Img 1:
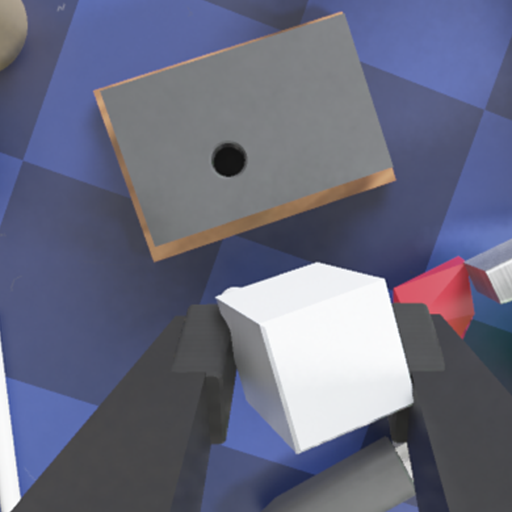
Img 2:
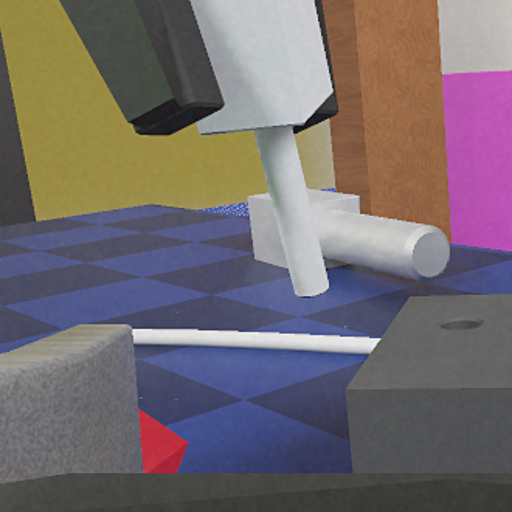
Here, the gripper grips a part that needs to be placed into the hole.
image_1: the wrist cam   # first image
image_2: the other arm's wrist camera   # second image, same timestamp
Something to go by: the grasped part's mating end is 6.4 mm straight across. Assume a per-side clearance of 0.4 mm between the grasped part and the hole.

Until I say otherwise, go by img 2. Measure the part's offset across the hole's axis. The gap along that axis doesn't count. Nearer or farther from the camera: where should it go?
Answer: nearer

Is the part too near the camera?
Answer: No

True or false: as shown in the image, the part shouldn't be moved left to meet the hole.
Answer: True

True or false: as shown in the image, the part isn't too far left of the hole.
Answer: False

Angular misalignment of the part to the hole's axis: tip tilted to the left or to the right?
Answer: right

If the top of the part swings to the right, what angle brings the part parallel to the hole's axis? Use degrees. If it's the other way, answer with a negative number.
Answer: 6.2

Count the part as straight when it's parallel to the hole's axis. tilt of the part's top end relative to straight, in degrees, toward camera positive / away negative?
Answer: +12.4°
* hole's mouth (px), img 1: (228, 160)
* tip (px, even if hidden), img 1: (233, 302)
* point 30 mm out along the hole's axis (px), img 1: (226, 154)
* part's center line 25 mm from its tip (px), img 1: (267, 322)
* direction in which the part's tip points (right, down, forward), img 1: [-0.33, -0.04, 0.94]
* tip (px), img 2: (312, 290)
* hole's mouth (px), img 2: (461, 323)
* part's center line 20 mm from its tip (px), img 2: (287, 188)
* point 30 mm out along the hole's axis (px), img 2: (451, 146)
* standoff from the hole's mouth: 4.5 mm
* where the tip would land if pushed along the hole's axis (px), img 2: (314, 314)
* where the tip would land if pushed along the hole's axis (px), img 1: (234, 299)

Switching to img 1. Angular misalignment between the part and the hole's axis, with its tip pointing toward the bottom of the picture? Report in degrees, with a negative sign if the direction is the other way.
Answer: 1.0
